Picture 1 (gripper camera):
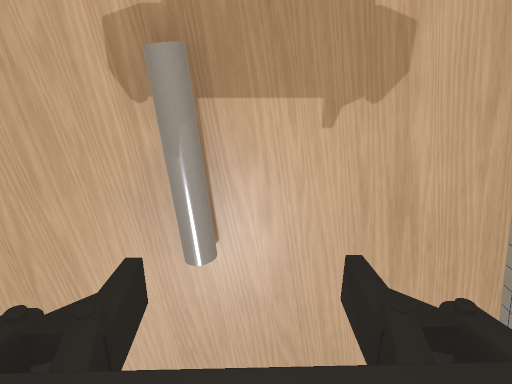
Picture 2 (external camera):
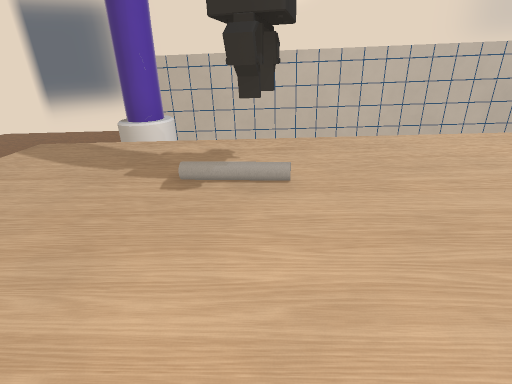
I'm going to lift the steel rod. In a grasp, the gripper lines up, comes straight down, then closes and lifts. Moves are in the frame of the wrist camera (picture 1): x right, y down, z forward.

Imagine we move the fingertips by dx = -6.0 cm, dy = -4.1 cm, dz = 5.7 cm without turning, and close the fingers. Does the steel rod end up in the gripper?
No.
